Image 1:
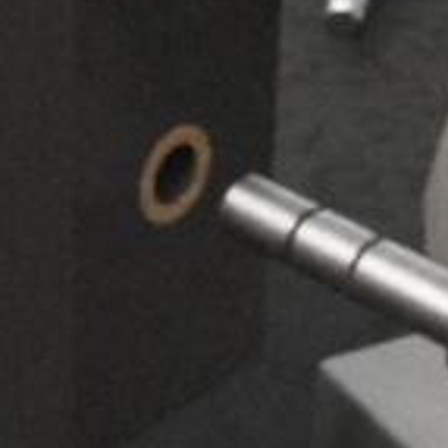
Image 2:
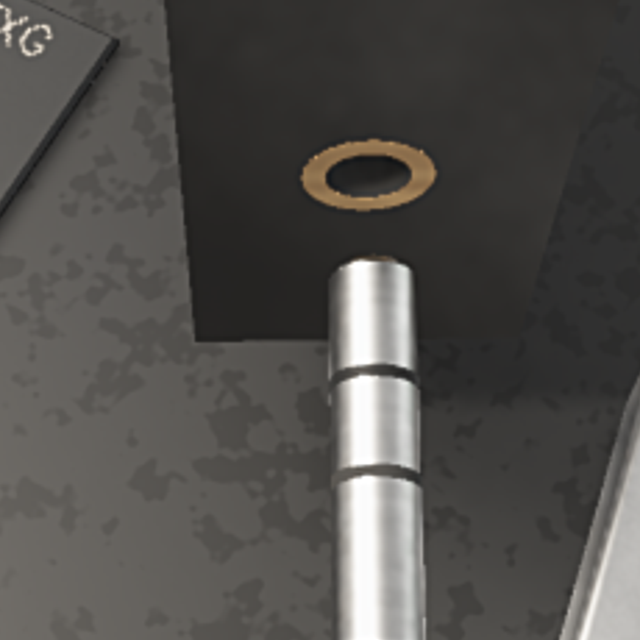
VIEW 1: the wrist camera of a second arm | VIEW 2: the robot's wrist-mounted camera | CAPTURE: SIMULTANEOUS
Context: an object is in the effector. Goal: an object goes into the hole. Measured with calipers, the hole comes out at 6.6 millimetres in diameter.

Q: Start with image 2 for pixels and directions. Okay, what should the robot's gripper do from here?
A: It's lined up and straight, so guide it straight in.
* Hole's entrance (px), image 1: (175, 174)
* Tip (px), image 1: (235, 202)
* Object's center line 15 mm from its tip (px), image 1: (354, 262)
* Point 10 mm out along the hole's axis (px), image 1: (252, 210)
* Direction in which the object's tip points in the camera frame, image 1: [-0.67, -0.44, 0.59]
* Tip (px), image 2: (372, 268)
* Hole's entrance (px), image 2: (368, 176)
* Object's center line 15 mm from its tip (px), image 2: (375, 459)
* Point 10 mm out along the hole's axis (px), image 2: (373, 293)
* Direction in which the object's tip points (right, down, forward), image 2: [0.02, -0.92, 0.40]
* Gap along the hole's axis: 7.9 mm
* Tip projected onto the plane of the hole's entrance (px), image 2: (368, 176)
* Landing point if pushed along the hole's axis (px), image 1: (175, 174)
